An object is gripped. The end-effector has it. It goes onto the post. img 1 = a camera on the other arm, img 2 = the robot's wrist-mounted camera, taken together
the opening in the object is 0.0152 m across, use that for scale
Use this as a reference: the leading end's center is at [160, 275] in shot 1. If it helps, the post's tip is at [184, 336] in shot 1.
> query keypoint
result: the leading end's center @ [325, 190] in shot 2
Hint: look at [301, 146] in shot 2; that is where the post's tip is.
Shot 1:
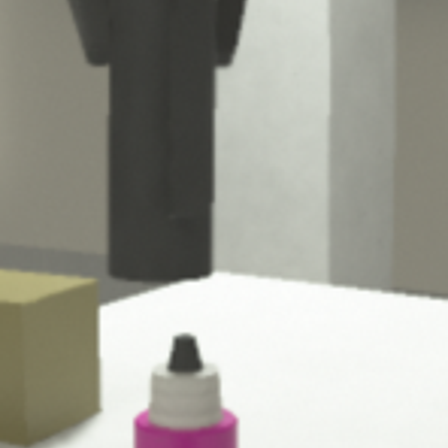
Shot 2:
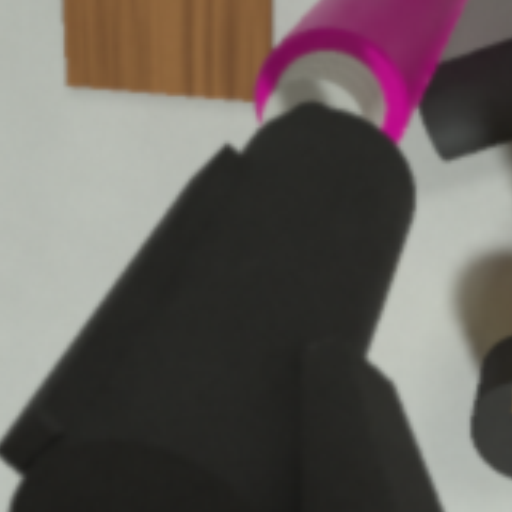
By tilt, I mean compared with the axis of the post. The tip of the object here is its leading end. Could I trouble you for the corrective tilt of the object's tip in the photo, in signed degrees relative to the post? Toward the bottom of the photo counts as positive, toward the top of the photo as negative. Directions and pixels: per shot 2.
+3.7°
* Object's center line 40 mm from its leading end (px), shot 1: [162, 49]
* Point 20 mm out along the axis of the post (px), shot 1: [183, 224]
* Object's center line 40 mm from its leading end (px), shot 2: [214, 415]
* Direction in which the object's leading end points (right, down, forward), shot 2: [0.26, -0.38, 0.89]
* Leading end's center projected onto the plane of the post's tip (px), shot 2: [345, 155]
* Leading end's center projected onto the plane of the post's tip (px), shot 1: [160, 333]
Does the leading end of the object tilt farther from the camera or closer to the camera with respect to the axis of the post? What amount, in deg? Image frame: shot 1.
Closer, 3.4 degrees
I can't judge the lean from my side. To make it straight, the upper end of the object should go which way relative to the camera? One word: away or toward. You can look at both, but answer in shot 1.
toward
